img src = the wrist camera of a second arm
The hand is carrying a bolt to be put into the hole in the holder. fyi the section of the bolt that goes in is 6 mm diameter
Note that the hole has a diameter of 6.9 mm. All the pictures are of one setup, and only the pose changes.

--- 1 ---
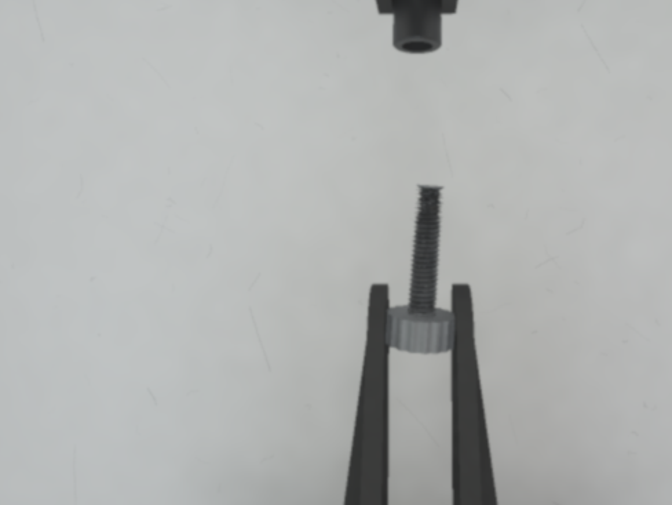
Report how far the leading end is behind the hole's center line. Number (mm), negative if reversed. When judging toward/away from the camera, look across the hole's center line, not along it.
-0.1

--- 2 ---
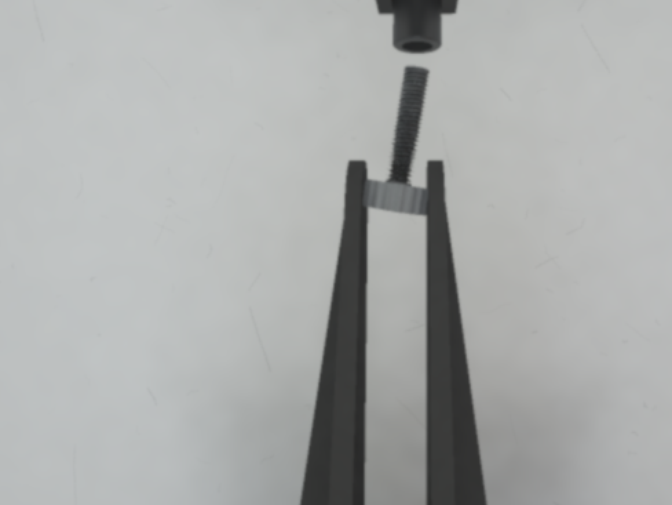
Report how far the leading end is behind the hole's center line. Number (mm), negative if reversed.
2.2

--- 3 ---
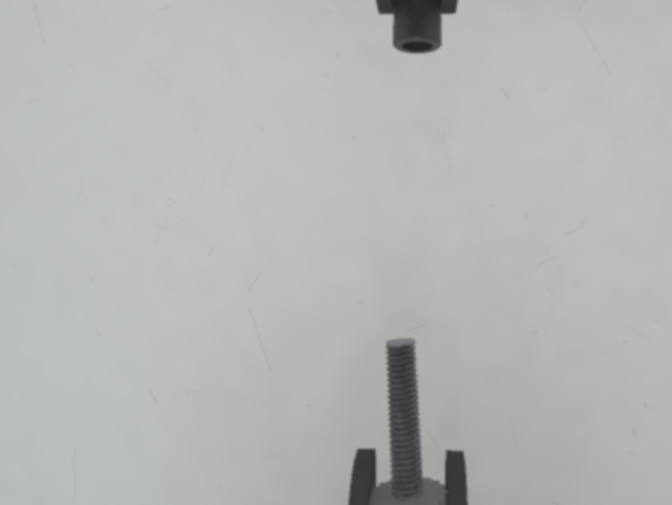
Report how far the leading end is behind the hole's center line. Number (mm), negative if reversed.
-3.0

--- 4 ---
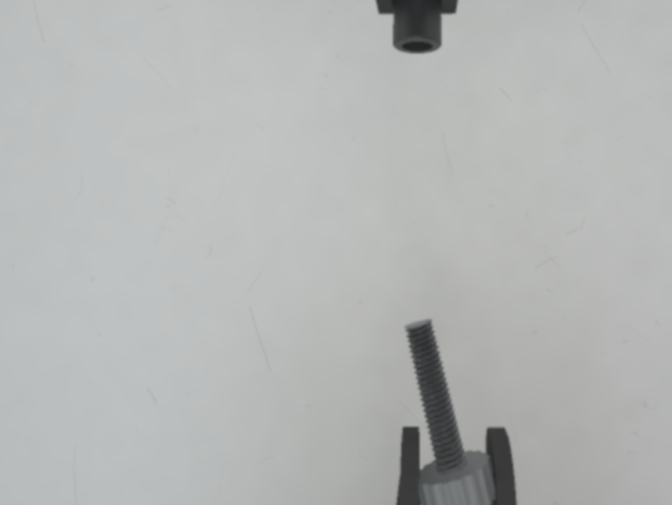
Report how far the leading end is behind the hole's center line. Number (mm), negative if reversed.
-0.1

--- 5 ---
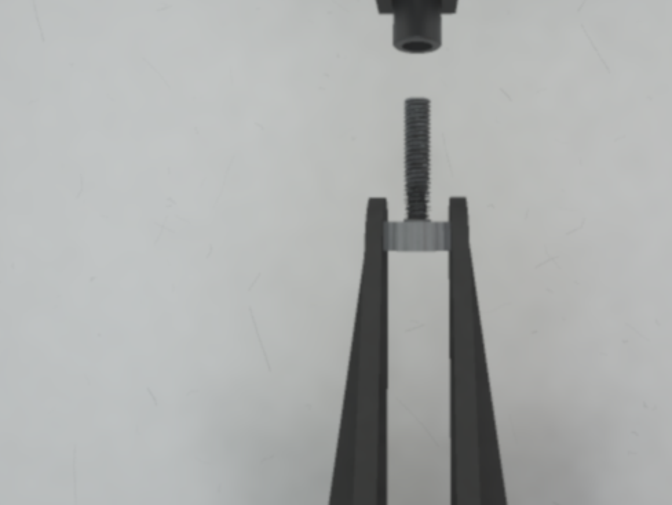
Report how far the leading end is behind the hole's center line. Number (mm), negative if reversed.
0.0

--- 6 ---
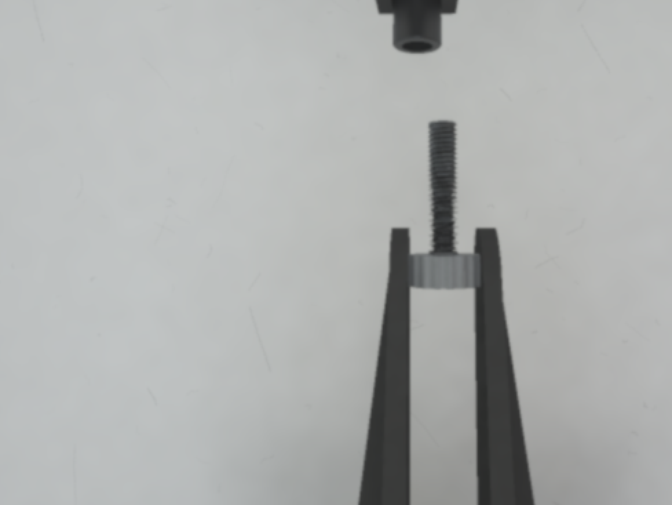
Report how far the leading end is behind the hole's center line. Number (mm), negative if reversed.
-6.0

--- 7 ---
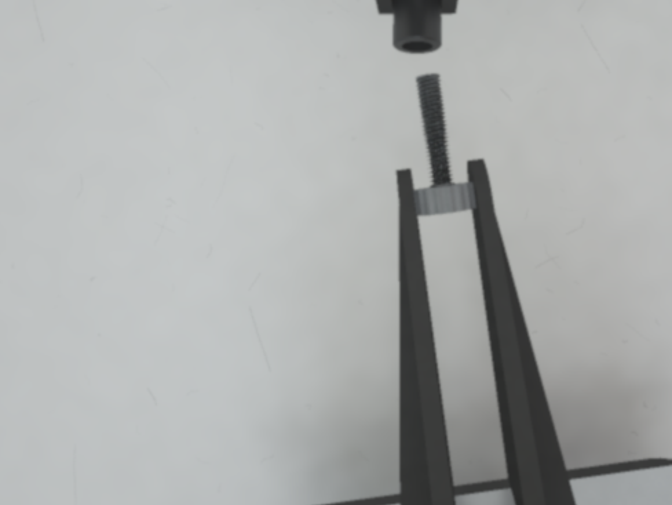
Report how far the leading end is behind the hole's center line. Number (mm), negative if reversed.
8.0

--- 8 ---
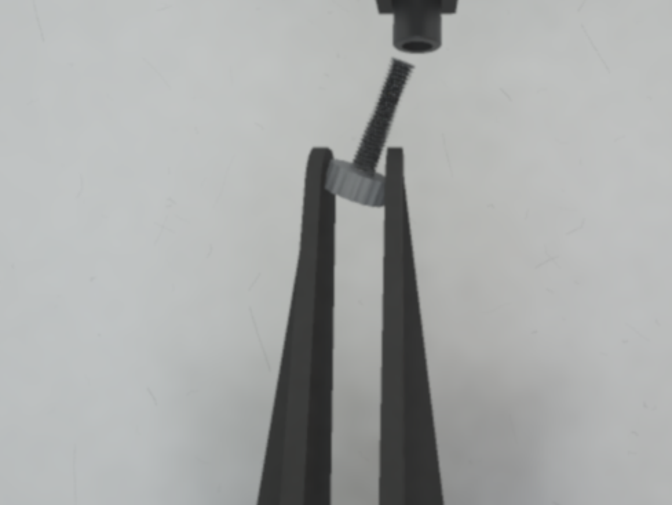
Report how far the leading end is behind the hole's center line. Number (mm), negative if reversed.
0.5
